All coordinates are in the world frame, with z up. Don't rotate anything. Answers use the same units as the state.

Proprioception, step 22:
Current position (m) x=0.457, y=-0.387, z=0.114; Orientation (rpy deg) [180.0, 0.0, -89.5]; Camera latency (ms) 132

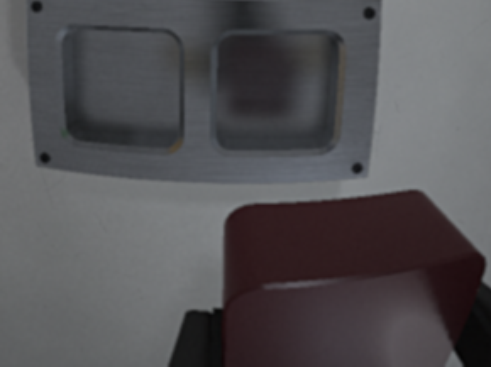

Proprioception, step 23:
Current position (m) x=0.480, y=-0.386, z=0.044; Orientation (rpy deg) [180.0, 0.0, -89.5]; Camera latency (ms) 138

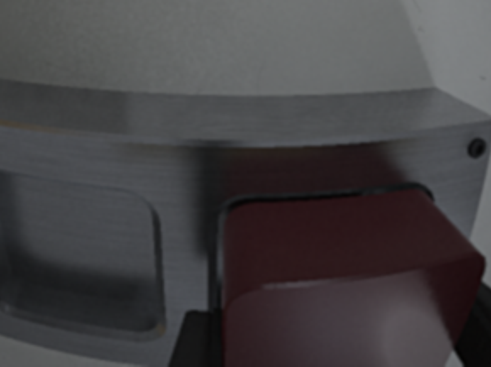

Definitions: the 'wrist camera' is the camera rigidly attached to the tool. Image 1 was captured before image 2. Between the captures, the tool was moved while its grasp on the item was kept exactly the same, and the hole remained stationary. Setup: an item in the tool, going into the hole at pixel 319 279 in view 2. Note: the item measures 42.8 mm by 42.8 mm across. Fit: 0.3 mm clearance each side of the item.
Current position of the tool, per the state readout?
x=0.480, y=-0.386, z=0.044
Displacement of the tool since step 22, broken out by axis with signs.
x=0.023, y=0.001, z=-0.070
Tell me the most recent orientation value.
[180.0, 0.0, -89.5]
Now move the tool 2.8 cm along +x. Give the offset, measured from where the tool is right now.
x=0.028, y=0.000, z=0.000
